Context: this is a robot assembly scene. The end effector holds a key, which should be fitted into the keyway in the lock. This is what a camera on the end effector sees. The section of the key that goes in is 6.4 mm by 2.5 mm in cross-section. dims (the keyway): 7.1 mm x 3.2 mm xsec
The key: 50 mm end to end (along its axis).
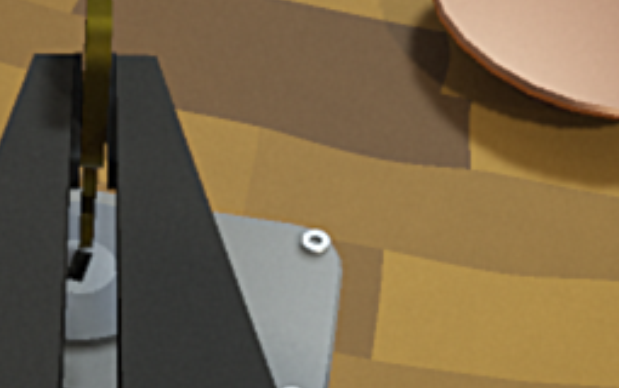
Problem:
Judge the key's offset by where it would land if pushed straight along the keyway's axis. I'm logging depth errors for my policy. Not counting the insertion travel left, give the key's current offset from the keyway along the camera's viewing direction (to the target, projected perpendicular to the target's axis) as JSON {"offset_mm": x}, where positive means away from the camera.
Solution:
{"offset_mm": 4}
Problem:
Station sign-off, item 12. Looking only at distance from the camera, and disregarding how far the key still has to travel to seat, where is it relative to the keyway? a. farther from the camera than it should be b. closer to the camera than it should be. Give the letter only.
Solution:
a
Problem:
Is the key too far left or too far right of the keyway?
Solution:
right
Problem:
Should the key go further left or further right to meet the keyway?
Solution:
left
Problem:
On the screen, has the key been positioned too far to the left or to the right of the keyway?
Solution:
It has been positioned too far to the right.
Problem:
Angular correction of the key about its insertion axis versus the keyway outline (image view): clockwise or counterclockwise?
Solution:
clockwise
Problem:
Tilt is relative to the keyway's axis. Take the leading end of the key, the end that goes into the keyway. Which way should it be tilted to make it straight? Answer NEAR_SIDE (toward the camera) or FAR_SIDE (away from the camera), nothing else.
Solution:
FAR_SIDE
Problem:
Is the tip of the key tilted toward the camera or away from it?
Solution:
toward
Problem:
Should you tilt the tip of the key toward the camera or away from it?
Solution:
away
